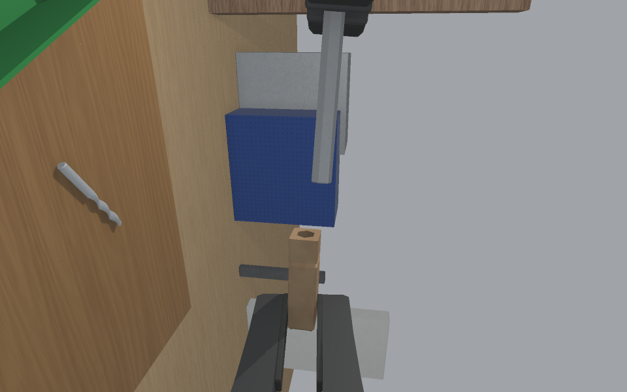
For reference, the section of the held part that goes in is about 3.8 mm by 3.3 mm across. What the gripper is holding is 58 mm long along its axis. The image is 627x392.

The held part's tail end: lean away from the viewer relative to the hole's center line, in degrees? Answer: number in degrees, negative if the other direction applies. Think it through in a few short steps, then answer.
If it were straight, the held part would be seen about 76° from end-on
It's seen about 85° from end-on
Its tail end leans 85 - 76 = 9° away from the viewer, so its tip points toward the viewer
So: +9
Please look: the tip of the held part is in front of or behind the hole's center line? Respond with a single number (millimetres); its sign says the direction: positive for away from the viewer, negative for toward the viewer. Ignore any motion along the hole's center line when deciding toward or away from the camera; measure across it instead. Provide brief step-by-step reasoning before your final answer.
Tip at (321, 182), hole at (305, 234)
Gap along the axis ≈ 15.3 mm
Pushed straight in, it lands at (317, 257)
Its miss has a component of 22.5 px toward the viewer
Scale that way ≈ 1.89 px/mm
Offset = 22.5 / 1.89 = 11.9 mm
So: -11.9
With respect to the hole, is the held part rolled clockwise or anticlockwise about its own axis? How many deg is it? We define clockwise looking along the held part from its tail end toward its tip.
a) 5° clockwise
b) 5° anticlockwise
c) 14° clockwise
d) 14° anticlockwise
c
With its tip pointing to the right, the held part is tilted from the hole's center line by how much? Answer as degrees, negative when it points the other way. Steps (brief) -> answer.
Tip at (321, 182)
20 mm back along its center line: (329, 72)
If it were straight, that would be at (326, 69)
The difference has a component of 3.8 px to the right
At about 5.68 px/mm, that's 3.8 / 5.68 = 0.7 mm
Its tail end leans asin(0.7 / 20) = 2° that way, so its tip points to the left
So: -2
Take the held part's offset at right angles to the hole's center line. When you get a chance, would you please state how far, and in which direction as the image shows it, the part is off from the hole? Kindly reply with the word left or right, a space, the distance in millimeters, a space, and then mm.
right 2.8 mm
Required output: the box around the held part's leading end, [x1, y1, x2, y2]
[311, 181, 331, 183]
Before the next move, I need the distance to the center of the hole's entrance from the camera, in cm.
8.3 cm
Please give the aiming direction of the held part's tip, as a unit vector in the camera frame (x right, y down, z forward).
[-0.07, 0.99, 0.13]
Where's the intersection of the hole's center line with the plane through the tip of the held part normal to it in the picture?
(308, 169)
